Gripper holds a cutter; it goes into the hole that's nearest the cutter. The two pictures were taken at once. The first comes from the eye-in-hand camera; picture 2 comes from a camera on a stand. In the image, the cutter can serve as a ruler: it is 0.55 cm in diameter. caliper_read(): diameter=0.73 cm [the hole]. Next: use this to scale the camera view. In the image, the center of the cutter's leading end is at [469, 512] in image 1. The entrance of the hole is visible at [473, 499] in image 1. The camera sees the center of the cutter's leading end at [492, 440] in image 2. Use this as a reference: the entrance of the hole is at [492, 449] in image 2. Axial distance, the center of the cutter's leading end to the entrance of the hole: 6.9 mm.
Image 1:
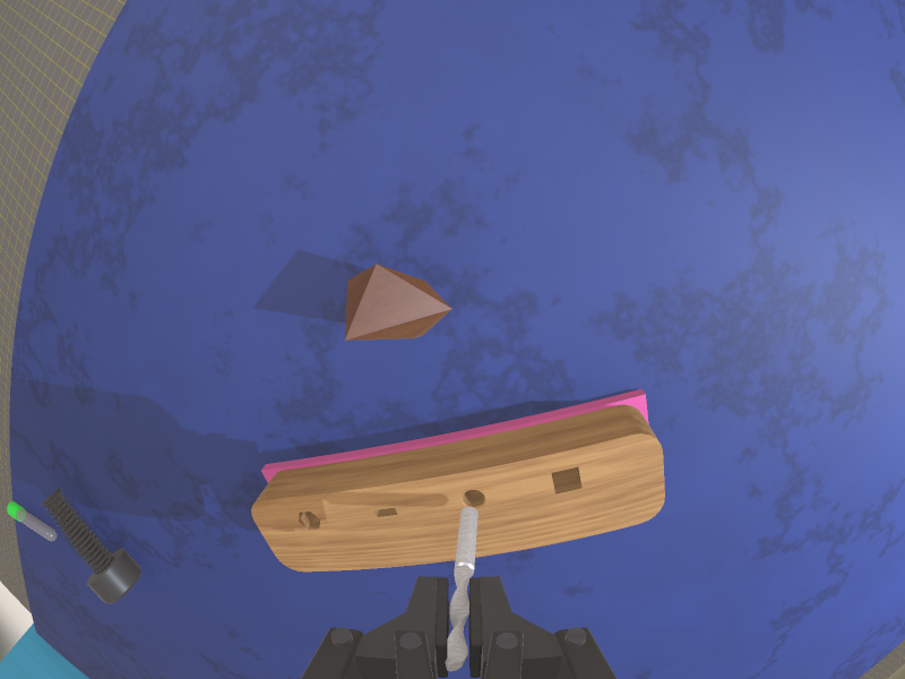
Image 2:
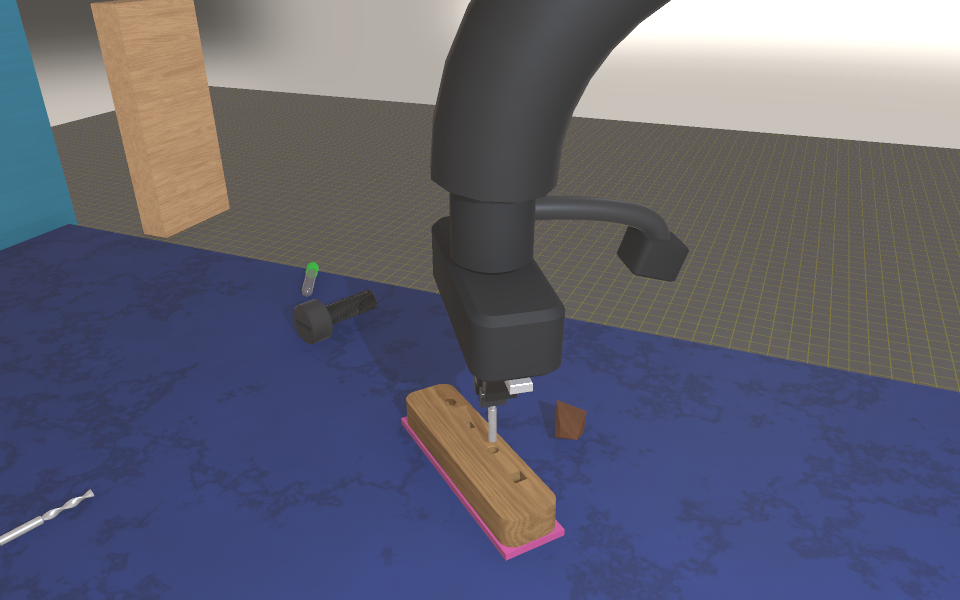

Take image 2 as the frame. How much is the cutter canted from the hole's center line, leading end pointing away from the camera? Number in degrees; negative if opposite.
0.0

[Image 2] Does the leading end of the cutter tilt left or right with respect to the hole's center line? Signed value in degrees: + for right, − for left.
0.0
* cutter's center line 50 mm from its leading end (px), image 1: [457, 639]
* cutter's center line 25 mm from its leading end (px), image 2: [492, 409]
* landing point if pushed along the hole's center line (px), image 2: [492, 448]
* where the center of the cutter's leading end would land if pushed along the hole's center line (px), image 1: [470, 499]
